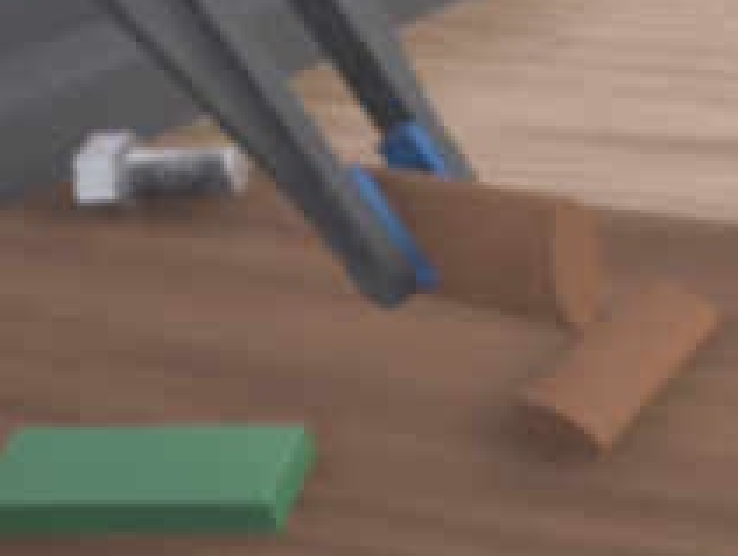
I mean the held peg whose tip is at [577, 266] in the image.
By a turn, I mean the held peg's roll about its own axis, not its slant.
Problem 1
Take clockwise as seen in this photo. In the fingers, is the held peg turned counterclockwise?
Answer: no
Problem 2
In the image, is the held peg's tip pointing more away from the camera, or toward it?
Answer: toward
